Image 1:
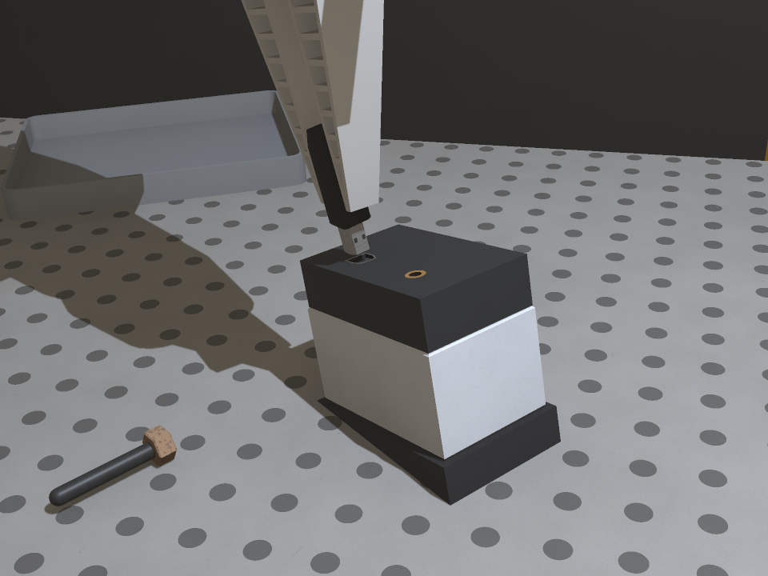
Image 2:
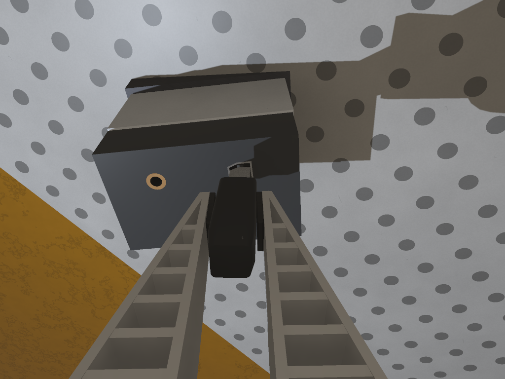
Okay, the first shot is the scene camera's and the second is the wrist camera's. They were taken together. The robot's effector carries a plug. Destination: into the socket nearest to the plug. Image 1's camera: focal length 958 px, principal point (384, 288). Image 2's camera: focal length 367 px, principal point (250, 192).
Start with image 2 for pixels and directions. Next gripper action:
Swing the plug's tail end 3 degrees right and 7 degrees away from the camera, pivoting on its tip. Twist it 5 degrees counterclockwise, as seen from its tail end. Shift the plug 1 mm away from the camera. Then push it straight in.
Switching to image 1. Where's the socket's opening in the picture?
(362, 258)
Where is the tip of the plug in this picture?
(358, 250)
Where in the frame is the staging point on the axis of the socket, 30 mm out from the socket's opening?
(348, 180)
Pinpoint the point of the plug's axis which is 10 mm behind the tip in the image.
(351, 225)
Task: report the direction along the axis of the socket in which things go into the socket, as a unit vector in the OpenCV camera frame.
[0.16, 0.93, 0.34]
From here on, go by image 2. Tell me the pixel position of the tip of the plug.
(240, 177)
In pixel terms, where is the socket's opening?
(240, 173)
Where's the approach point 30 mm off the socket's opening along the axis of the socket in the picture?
(239, 225)
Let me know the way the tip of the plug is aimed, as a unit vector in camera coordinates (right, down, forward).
[0.03, -0.48, 0.88]
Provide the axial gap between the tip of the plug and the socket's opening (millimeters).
4 mm
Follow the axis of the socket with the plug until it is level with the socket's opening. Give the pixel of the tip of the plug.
(240, 171)
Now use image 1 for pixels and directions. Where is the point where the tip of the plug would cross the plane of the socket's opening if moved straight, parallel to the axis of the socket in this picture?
(360, 259)
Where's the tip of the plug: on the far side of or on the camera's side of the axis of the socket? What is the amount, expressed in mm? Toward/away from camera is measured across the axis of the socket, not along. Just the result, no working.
0 mm
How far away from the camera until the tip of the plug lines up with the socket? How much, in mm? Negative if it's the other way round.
0
